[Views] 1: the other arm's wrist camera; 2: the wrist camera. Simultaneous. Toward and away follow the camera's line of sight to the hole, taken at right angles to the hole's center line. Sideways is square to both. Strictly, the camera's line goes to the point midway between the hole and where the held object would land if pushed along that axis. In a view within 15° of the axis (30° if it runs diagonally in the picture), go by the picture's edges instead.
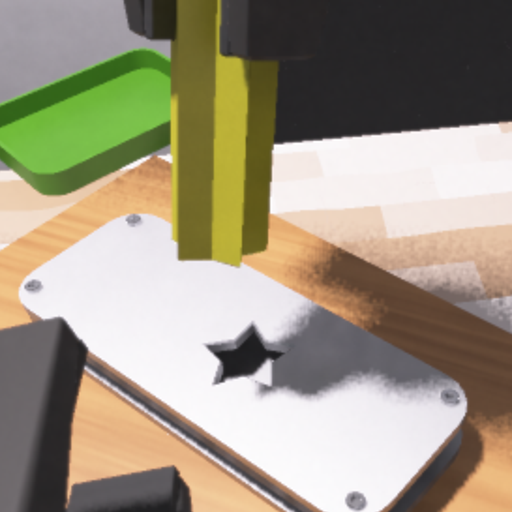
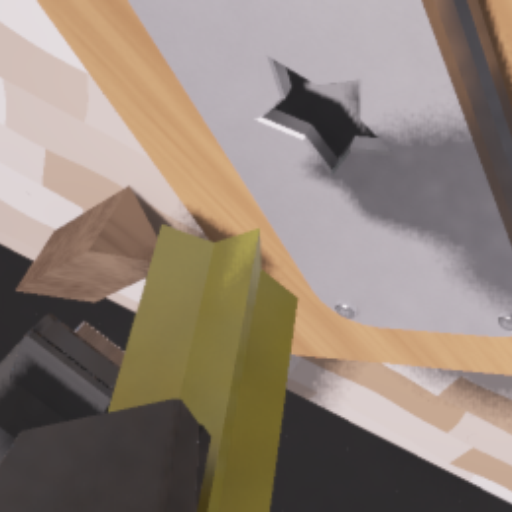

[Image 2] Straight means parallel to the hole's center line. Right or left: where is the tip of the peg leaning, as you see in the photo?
left
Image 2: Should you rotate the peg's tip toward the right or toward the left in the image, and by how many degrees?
Toward the right, 10°
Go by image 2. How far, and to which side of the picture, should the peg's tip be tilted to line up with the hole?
10° to the right
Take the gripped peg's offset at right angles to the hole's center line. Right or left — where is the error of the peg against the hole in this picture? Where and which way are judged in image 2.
Left
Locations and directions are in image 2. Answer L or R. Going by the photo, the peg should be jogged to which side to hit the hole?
R
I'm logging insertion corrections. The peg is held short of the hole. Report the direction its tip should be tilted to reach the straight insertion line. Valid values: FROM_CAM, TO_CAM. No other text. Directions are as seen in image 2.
TO_CAM
